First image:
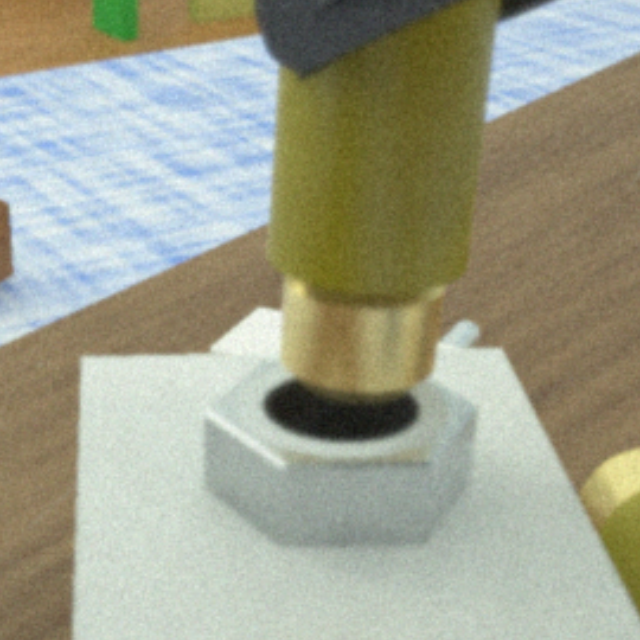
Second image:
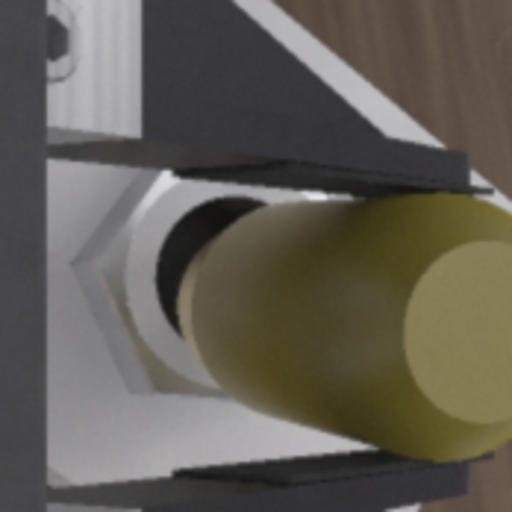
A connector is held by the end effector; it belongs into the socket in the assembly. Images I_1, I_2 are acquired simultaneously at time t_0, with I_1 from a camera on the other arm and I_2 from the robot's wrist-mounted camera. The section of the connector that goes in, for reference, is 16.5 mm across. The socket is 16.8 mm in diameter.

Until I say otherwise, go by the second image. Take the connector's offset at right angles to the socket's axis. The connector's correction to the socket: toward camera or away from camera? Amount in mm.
Toward camera, 0.8 mm.
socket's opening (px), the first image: [340, 406]
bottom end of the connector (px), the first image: [354, 380]
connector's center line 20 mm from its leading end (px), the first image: [371, 202]
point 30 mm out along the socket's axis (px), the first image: [355, 134]
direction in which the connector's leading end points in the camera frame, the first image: [0.01, 0.89, 0.46]
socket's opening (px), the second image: [237, 278]
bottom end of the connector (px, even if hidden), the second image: [252, 305]
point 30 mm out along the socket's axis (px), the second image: [342, 270]
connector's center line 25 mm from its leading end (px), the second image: [341, 315]
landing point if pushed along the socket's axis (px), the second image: [246, 305]
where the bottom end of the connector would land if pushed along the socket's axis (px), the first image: [353, 396]

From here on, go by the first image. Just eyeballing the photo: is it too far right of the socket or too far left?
It's too far right.

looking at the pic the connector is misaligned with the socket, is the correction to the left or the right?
to the left
